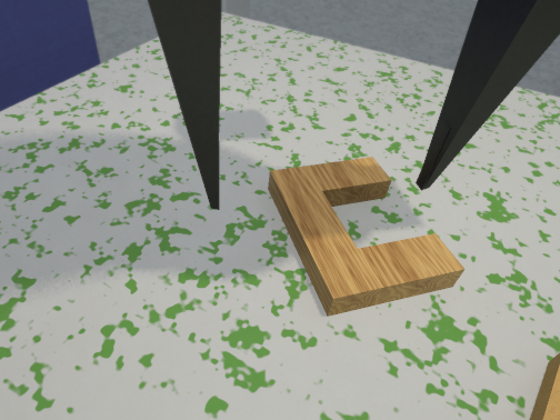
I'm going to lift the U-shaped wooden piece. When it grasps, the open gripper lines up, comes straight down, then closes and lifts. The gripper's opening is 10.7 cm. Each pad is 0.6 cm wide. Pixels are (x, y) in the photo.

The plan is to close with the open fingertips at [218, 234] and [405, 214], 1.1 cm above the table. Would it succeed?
Yes
